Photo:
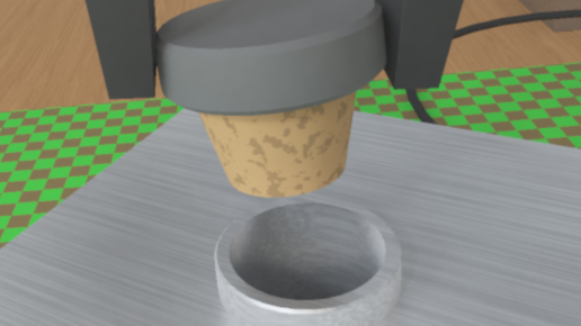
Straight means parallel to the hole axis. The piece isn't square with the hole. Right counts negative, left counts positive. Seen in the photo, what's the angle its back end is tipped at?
3°
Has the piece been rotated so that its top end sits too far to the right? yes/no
no
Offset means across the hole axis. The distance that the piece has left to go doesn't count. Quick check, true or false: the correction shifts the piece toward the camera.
True
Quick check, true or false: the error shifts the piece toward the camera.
False
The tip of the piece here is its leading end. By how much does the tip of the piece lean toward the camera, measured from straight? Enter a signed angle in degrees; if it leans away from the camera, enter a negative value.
6°
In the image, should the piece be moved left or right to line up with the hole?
Right
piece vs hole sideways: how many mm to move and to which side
2.3 mm, right
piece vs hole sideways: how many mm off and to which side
2.3 mm, left
